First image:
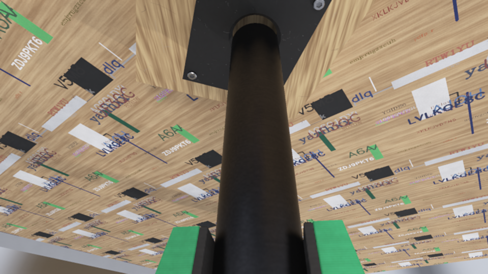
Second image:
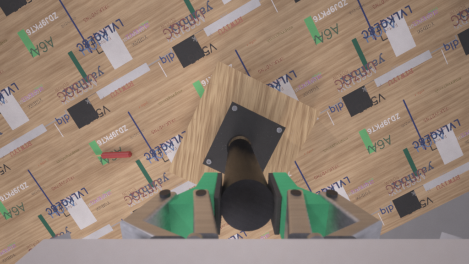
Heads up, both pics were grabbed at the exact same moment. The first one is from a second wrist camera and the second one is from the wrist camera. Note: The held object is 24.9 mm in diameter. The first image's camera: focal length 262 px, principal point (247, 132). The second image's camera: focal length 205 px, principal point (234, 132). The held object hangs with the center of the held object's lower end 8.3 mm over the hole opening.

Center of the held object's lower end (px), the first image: (255, 45)
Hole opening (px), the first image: (254, 38)
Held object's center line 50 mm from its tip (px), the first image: (256, 112)
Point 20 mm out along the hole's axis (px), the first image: (255, 60)
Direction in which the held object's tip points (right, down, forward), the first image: [0.01, -0.77, 0.64]
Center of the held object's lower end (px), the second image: (240, 150)
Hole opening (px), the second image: (240, 147)
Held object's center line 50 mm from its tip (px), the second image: (241, 163)
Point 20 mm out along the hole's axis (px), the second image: (240, 151)
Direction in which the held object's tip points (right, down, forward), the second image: [0.00, -0.12, 0.99]
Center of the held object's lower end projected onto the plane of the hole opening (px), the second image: (239, 148)
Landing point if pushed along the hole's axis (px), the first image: (254, 36)
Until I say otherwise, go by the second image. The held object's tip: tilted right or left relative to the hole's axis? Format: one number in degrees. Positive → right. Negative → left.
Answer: 0
